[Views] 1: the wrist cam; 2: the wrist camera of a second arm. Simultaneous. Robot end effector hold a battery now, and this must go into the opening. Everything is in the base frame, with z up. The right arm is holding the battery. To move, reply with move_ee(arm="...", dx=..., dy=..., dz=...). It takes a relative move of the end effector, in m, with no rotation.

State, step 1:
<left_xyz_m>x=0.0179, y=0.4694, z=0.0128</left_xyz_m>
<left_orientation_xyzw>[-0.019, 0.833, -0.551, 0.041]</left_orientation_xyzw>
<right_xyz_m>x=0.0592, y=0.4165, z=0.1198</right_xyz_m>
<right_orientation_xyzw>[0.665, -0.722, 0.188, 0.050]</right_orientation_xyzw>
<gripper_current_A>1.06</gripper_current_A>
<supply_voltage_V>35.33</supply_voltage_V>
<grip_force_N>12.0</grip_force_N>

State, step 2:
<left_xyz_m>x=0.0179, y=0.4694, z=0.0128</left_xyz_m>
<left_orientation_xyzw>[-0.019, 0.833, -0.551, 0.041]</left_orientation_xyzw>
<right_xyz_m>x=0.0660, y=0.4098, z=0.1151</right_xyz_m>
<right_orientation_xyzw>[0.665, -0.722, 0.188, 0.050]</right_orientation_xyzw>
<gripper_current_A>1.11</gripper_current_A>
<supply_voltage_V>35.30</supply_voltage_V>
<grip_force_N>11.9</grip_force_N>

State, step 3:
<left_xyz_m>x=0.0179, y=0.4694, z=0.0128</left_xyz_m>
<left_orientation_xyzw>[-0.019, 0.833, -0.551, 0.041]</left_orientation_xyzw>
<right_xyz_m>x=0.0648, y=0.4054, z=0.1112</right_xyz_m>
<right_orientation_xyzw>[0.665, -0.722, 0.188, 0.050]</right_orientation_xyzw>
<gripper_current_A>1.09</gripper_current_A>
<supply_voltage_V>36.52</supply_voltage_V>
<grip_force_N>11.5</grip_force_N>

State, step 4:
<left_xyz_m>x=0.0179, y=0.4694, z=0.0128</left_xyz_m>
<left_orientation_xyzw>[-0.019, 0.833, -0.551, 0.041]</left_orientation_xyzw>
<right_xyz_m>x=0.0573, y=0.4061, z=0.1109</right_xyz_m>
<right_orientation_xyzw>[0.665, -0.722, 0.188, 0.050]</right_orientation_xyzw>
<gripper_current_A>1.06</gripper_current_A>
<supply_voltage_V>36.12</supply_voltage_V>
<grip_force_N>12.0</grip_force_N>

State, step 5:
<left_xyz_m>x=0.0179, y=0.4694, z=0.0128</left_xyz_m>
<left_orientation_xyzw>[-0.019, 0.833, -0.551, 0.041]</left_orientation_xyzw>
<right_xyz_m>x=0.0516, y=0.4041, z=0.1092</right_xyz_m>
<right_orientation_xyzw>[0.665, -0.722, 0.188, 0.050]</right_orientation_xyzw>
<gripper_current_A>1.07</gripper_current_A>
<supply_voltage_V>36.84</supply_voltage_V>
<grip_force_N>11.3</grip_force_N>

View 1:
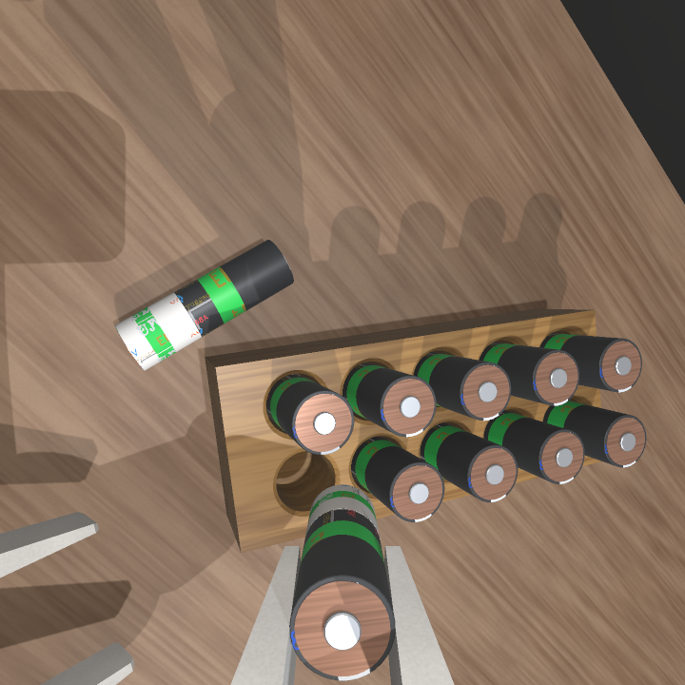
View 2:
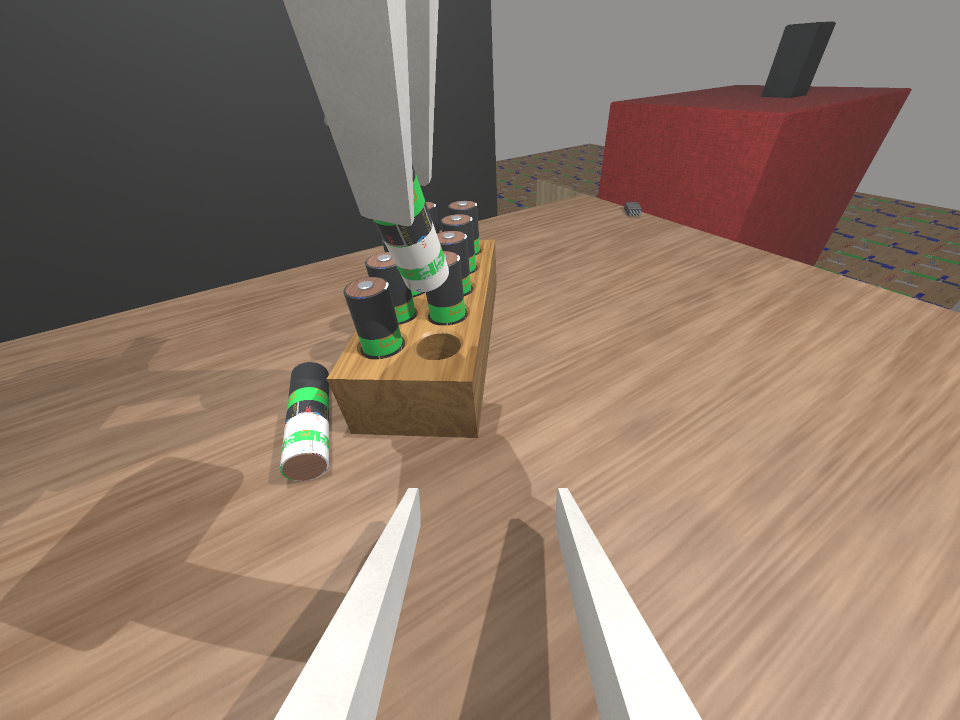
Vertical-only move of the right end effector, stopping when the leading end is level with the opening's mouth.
move_ee(arm="right", dx=0.0000, dy=0.0000, dz=-0.0387)

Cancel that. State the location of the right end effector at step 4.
x=0.0573, y=0.4061, z=0.1109

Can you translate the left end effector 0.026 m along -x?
move_ee(arm="left", dx=-0.0260, dy=0.0000, dz=0.0000)
